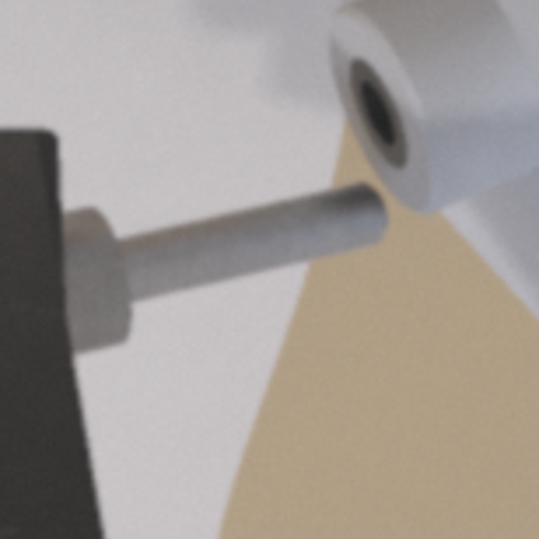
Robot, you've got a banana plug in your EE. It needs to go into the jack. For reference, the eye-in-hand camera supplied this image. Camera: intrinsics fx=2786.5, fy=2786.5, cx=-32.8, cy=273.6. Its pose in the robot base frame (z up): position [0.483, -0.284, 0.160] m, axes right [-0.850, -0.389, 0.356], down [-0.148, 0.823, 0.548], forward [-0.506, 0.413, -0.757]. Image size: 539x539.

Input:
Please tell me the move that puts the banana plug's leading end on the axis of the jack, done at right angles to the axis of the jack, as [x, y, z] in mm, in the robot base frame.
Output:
[3.9, -5.0, -1.1]
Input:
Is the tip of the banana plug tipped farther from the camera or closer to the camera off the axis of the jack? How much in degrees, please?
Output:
farther, 7 deg
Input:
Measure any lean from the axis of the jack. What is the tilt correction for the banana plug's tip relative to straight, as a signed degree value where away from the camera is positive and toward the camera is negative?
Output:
-7°
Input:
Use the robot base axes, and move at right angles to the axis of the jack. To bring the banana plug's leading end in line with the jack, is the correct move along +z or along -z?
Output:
-z
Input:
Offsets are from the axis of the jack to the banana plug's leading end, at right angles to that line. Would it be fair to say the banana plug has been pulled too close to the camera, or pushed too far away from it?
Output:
pushed
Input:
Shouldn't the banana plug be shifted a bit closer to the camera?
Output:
Yes
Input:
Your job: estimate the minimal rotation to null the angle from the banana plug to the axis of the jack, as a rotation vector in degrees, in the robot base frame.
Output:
[1, -1, 12]
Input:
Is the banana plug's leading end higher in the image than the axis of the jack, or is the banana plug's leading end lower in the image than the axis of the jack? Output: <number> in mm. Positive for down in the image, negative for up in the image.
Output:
5
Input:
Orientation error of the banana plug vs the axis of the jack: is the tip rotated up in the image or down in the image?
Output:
down
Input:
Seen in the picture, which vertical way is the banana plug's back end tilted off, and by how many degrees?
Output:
Up, 10°
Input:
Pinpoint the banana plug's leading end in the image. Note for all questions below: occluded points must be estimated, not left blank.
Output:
[377, 211]
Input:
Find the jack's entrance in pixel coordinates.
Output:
[378, 113]
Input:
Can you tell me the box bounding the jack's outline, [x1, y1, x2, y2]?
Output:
[361, 80, 395, 146]
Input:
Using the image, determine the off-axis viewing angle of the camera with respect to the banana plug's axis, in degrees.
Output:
67 deg
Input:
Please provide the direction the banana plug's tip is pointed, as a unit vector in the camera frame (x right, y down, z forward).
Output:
[0.94, -0.22, 0.26]
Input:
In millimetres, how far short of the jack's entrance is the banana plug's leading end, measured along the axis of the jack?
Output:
1 mm
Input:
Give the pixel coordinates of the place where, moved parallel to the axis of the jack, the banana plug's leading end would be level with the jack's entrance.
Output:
[399, 202]
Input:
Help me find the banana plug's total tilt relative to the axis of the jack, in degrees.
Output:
12 deg
